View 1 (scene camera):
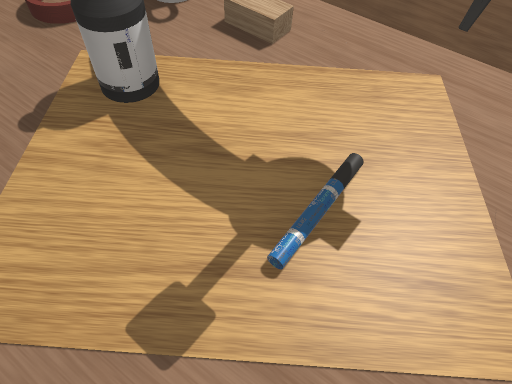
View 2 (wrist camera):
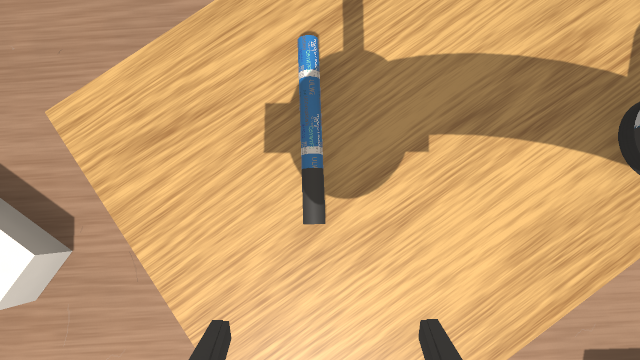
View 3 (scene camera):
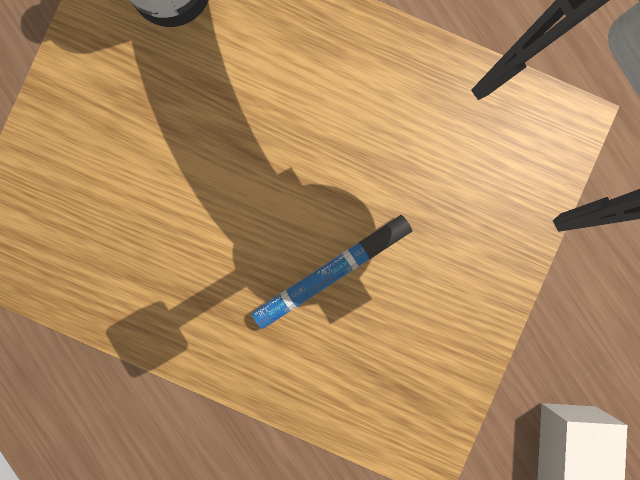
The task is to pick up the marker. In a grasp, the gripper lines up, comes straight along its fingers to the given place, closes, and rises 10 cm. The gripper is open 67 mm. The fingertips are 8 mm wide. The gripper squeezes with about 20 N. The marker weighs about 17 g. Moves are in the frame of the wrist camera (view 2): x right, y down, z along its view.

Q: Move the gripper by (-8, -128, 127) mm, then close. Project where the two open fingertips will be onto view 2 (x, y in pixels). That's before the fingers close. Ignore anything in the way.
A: (262, 72) and (358, 71)

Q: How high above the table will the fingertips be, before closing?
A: 31 mm

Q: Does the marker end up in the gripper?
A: No.

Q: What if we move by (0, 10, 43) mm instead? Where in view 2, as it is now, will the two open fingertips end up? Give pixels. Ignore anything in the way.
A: (252, 314) and (394, 313)

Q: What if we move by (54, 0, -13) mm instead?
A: (389, 345) and (599, 344)

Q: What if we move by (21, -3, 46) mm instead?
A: (298, 284) and (438, 283)

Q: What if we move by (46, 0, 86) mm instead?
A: (343, 270) and (458, 270)

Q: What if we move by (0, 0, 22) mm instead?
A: (243, 307) and (404, 306)

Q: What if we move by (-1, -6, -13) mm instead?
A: (217, 327) and (426, 327)

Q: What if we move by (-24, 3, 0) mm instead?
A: (164, 336) and (352, 335)

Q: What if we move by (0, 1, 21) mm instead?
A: (242, 311) and (405, 310)
